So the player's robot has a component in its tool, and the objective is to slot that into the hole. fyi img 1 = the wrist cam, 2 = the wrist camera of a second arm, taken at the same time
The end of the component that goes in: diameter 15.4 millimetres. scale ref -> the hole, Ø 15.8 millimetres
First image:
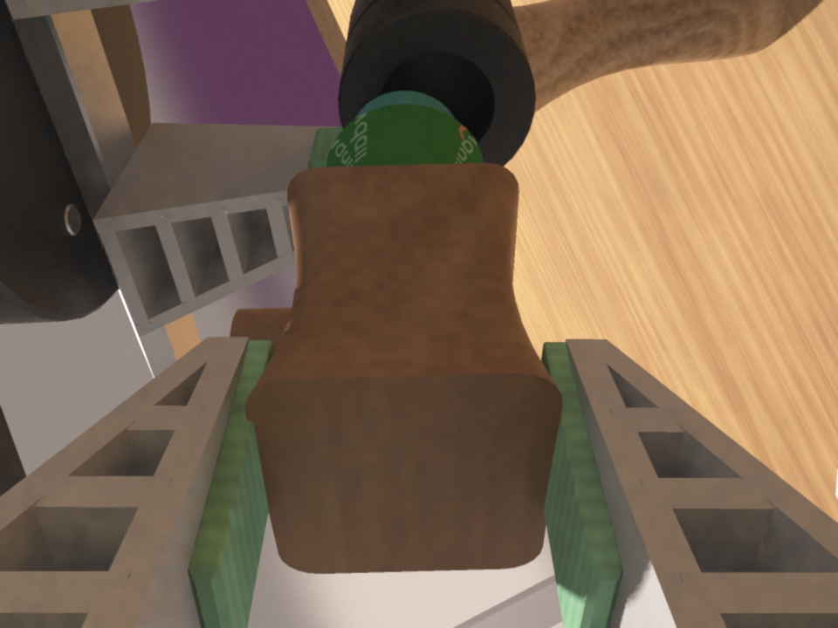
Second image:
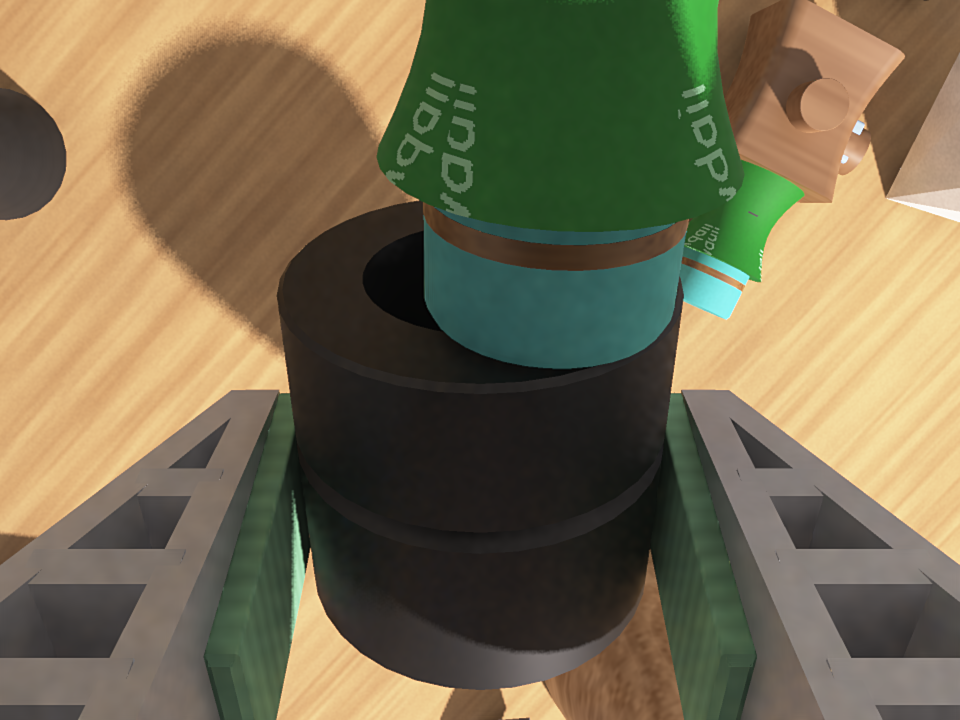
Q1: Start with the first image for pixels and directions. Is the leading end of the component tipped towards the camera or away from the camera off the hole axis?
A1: towards
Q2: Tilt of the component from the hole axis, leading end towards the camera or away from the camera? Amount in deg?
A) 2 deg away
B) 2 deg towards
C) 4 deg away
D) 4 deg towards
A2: B
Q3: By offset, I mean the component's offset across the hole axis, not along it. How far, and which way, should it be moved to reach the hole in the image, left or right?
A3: 4.5 mm right
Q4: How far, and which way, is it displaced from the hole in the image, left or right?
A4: 4.5 mm left
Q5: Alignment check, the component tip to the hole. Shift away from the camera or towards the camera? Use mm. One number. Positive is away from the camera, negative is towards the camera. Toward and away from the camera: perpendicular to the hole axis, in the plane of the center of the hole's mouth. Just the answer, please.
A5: -4.5
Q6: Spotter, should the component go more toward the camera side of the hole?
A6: Yes
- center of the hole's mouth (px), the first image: [437, 108]
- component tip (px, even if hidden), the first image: [404, 140]
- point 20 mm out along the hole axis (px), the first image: [441, 182]
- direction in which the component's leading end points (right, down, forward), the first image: [-0.02, -0.65, 0.76]
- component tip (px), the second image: [547, 304]
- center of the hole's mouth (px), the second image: [480, 273]
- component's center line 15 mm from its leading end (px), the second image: [565, 61]
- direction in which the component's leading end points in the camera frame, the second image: [-0.03, 0.84, 0.54]
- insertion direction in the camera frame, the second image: [0.00, 0.84, 0.54]
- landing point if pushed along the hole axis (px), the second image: [547, 308]
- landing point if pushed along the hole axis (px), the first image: [404, 138]
